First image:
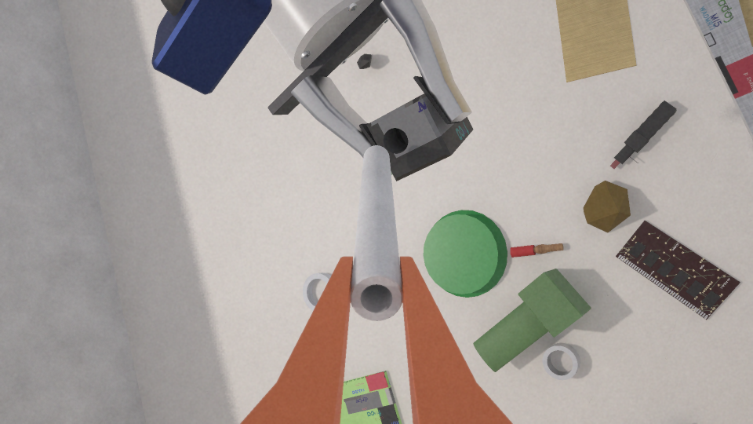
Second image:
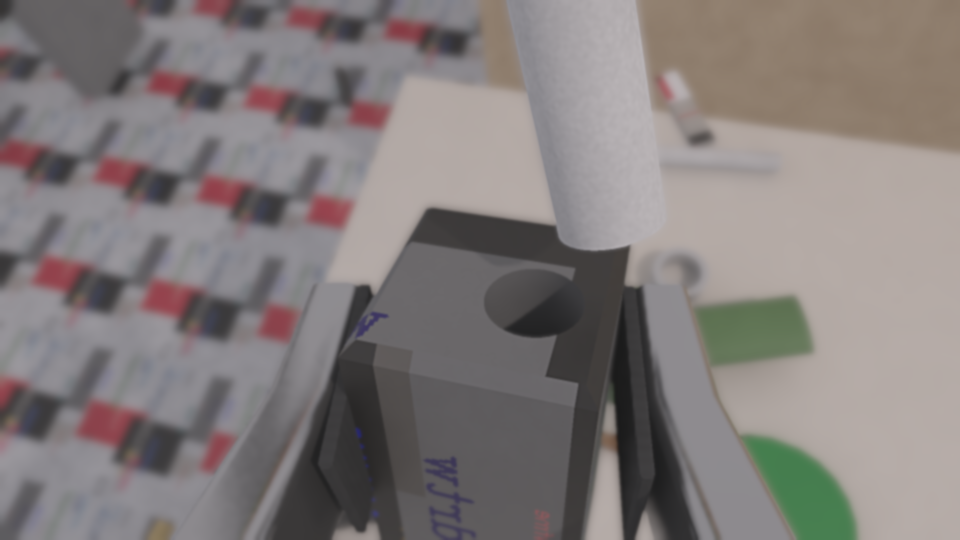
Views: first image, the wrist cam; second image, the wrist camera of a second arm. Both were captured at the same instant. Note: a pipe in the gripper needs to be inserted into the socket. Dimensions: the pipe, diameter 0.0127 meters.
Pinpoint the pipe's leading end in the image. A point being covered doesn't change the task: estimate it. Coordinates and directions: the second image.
(611, 224)
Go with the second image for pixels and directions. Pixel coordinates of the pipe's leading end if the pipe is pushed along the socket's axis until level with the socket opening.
(602, 299)
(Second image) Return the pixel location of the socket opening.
(534, 301)
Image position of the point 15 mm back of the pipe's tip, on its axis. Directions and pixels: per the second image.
(588, 100)
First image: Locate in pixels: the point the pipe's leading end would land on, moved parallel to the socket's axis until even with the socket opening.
(384, 152)
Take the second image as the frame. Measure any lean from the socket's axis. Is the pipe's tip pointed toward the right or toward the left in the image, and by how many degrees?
Toward the right, 14.9°
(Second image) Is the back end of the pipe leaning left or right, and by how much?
Left, 14.9°
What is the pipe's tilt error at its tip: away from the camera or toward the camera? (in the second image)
The tip is off by 11.5° toward the camera.
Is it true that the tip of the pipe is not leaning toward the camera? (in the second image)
No
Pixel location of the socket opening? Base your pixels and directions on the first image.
(395, 141)
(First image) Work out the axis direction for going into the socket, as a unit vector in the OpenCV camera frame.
[0.32, -0.32, 0.89]
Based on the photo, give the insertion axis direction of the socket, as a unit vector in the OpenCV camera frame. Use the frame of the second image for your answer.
[0.02, 0.76, 0.65]
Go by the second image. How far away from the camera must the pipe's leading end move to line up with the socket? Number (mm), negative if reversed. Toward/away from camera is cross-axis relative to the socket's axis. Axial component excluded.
-1.5
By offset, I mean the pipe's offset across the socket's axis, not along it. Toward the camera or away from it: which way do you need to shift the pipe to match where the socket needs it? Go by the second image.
Toward
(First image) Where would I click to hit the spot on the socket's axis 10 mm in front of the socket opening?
(389, 145)
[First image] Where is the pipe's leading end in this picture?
(376, 158)
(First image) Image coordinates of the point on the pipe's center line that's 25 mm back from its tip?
(376, 172)
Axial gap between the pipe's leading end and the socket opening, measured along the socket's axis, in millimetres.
12.0 mm
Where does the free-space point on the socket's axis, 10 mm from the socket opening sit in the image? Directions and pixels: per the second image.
(536, 240)
